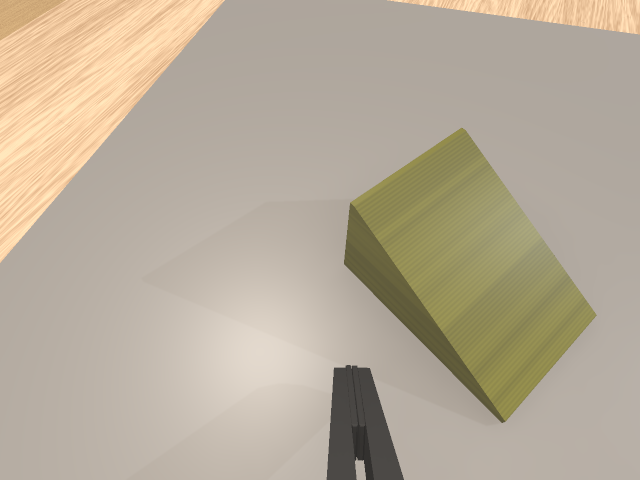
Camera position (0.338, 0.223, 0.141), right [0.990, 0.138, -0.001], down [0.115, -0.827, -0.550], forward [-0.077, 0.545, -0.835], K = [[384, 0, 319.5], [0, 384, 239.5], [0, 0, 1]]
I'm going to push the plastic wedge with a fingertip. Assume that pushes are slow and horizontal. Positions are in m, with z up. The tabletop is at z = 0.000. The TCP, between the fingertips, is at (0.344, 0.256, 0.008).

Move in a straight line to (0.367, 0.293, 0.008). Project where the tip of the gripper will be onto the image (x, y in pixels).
(419, 289)

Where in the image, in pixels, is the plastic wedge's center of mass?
(450, 253)

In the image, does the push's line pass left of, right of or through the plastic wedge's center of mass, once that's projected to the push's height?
Through it

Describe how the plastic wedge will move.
It slides along with almost no turn.

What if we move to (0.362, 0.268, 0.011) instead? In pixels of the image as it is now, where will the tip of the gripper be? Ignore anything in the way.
(407, 348)

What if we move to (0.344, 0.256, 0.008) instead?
(351, 379)
